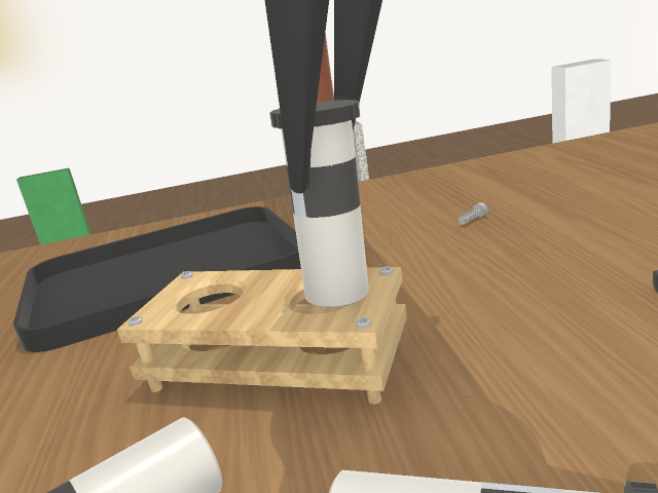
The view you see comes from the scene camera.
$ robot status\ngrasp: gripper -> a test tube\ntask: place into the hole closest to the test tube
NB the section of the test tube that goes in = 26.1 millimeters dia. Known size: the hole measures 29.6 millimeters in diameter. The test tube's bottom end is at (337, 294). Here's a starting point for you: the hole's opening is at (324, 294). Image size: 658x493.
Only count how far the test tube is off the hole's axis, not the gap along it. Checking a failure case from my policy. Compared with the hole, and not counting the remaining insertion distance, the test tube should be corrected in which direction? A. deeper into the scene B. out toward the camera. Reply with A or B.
A
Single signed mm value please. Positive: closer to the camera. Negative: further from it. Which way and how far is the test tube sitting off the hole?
4.2
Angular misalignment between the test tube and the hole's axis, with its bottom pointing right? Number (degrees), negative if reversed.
-2
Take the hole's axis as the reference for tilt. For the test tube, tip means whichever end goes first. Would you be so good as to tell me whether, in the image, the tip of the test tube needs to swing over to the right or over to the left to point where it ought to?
It needs to swing 2° over to the right.
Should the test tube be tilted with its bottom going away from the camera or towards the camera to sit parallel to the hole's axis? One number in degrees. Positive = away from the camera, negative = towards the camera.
2
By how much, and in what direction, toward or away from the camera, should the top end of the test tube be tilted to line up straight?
2° toward the camera
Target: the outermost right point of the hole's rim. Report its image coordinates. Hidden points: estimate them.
(359, 288)
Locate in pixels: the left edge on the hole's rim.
(288, 300)
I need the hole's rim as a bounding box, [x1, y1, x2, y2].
[288, 278, 359, 311]
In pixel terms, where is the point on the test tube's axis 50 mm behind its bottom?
(322, 174)
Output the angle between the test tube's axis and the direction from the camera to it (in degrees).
66 degrees
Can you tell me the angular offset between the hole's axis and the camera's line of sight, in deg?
64 degrees
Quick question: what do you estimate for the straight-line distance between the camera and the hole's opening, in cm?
24.0 cm
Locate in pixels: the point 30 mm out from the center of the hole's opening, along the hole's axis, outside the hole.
(312, 226)
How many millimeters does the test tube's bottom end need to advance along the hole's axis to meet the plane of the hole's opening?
0.8 mm
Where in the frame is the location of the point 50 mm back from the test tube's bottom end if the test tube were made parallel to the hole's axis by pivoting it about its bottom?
(317, 176)
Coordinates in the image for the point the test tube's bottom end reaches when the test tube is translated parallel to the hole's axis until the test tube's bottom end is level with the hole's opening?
(337, 296)
